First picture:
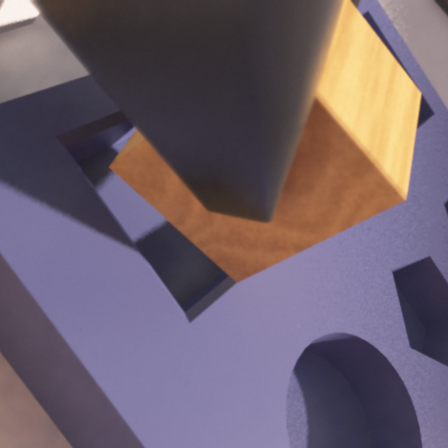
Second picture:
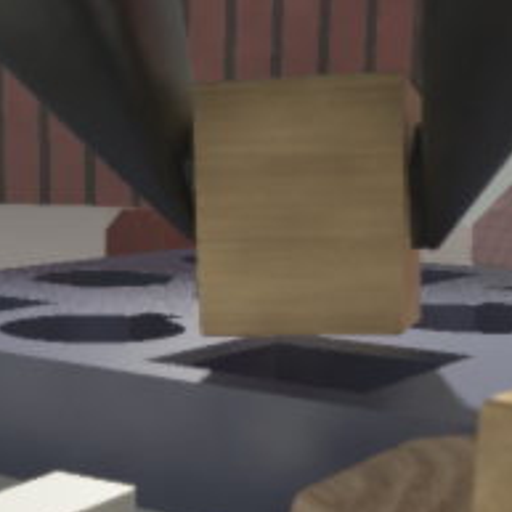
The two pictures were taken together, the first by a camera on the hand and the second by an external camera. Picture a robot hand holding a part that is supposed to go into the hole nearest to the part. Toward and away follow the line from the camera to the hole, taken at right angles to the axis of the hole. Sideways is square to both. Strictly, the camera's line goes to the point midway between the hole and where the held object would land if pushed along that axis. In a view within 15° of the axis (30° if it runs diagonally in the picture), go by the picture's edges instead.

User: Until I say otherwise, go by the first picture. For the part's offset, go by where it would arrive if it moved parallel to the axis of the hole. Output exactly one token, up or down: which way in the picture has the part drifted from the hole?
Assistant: up
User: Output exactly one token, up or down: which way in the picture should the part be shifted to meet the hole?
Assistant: down
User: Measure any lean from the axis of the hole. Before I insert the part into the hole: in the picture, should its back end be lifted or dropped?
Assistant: Lifted
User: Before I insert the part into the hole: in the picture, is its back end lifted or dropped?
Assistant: Dropped
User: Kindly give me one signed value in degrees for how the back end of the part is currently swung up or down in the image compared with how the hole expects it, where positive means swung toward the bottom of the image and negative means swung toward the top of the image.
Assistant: +3°
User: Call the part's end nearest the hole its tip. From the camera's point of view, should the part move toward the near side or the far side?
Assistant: Toward the far side.
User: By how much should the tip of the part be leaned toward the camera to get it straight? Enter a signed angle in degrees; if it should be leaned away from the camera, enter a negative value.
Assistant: -5°
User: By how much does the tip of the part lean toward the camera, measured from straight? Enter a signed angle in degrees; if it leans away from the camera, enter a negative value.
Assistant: 5°
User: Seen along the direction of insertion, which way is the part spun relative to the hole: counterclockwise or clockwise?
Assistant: It's spun counterclockwise.
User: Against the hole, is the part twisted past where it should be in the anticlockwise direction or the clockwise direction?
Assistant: anticlockwise
